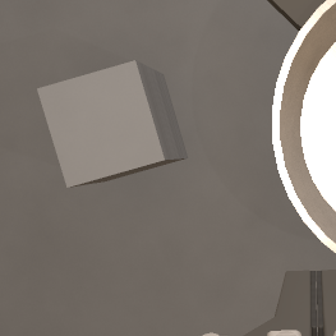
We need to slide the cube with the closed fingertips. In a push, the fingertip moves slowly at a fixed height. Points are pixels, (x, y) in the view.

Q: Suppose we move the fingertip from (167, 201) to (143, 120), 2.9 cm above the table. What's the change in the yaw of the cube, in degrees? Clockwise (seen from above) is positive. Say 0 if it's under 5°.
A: -31

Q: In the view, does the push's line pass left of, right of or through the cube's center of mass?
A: Right of it

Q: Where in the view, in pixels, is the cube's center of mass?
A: (119, 126)

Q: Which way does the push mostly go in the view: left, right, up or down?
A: up
